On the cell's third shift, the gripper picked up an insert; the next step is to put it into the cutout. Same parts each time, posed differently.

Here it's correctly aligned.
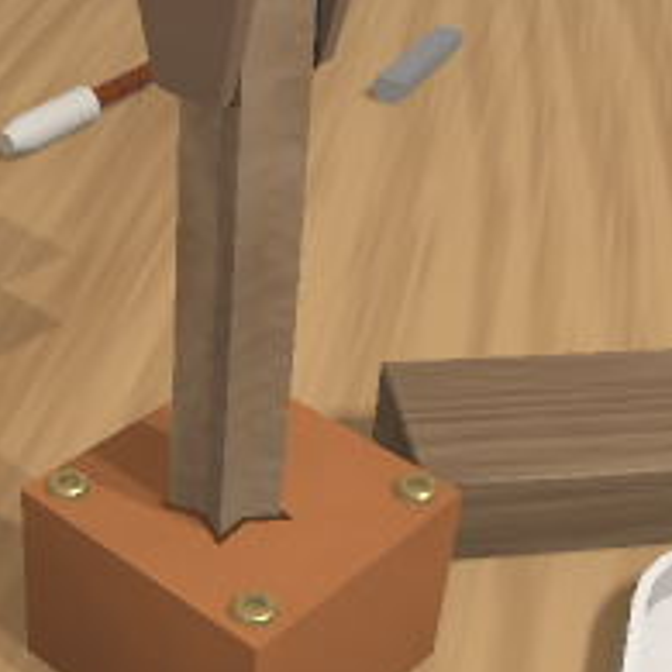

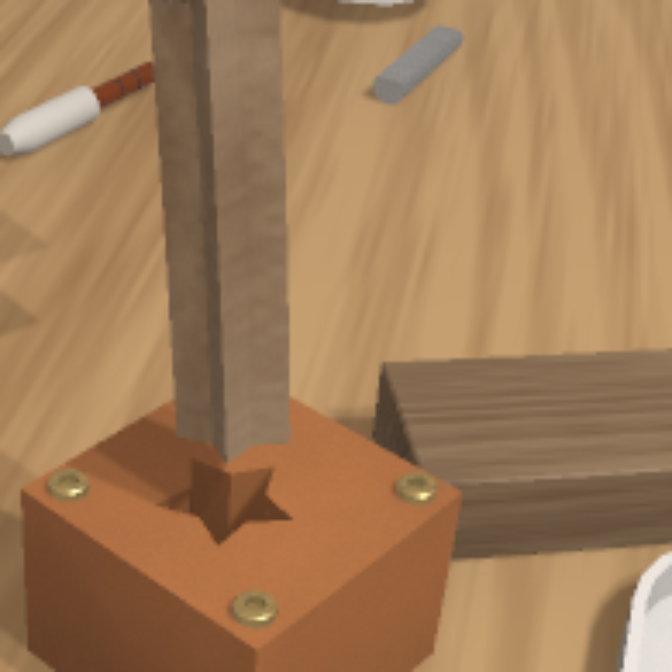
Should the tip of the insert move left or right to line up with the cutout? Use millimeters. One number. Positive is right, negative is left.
-0.8

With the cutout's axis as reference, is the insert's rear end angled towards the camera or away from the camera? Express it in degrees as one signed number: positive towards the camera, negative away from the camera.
-3

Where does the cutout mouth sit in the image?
(226, 498)

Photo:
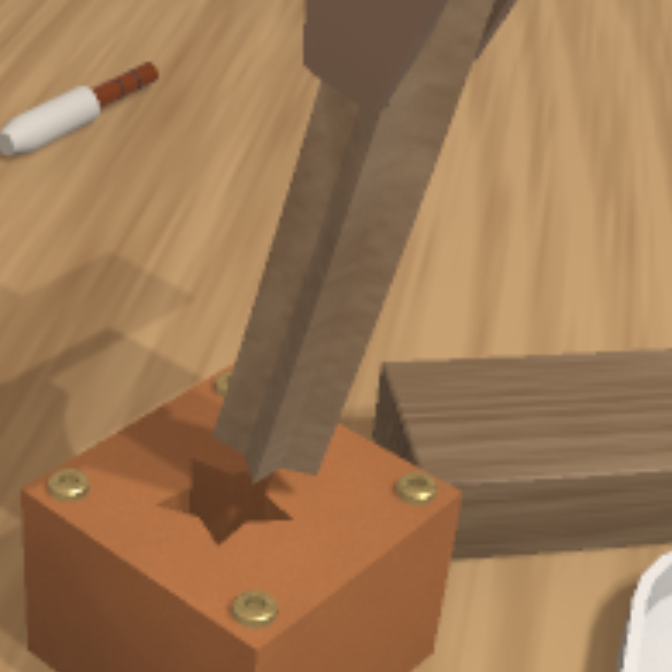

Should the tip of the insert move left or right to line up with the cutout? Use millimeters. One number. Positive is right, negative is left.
-6.2

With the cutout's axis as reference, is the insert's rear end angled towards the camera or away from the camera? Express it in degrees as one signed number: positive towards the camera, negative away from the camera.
9

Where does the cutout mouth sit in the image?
(226, 498)
